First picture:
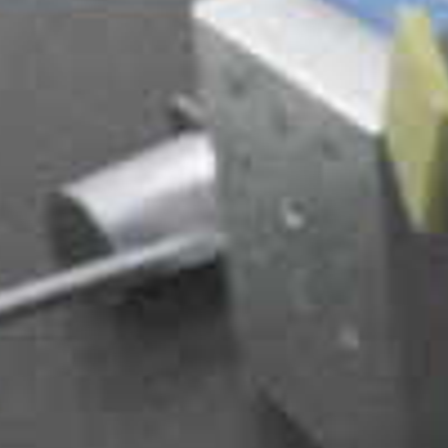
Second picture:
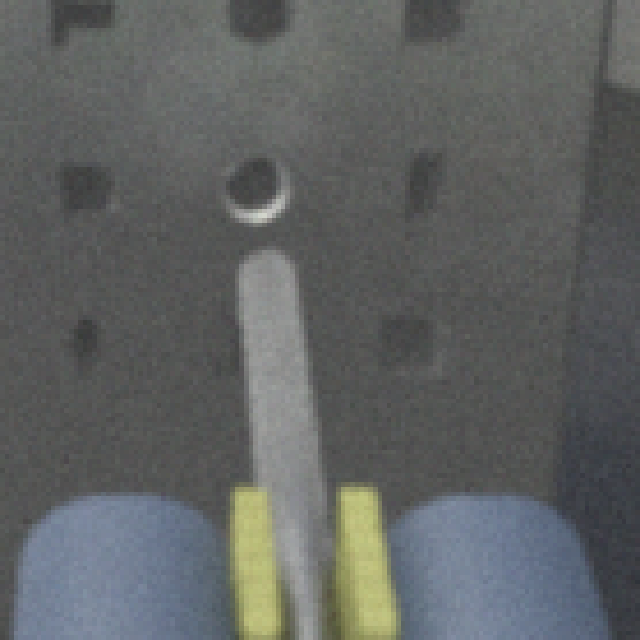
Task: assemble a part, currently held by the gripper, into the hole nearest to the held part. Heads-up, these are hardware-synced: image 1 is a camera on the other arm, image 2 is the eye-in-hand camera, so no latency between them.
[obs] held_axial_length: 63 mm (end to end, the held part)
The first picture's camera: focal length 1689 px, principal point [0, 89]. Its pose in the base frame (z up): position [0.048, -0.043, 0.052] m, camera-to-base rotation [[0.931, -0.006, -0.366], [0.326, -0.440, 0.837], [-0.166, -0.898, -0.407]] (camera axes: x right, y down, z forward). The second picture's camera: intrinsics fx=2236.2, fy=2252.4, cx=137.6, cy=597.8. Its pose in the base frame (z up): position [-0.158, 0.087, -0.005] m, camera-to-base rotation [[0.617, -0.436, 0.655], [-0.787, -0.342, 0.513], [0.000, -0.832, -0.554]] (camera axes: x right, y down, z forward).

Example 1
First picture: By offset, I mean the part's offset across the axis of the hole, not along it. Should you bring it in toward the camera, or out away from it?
In toward the camera
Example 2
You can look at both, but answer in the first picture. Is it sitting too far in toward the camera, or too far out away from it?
Too far out away from it
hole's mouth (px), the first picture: [290, 206]
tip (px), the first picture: [227, 237]
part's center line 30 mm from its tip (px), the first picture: [52, 292]
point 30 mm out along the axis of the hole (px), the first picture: [121, 263]
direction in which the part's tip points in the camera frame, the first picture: [0.94, -0.27, 0.23]
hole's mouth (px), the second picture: [254, 188]
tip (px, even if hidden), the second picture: [265, 262]
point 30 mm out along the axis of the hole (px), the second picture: [281, 348]
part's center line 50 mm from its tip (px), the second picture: [301, 592]
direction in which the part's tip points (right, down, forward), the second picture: [0.00, -0.55, 0.84]
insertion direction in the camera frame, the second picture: [-0.02, -0.55, 0.83]
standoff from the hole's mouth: 0.0117 m
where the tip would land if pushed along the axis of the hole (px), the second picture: [255, 204]
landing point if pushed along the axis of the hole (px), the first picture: [291, 214]
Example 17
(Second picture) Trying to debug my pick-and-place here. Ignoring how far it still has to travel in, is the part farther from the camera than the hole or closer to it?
Farther
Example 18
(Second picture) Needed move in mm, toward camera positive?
1.5 mm
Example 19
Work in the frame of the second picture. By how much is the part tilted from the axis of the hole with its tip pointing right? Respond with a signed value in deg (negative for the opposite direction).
1
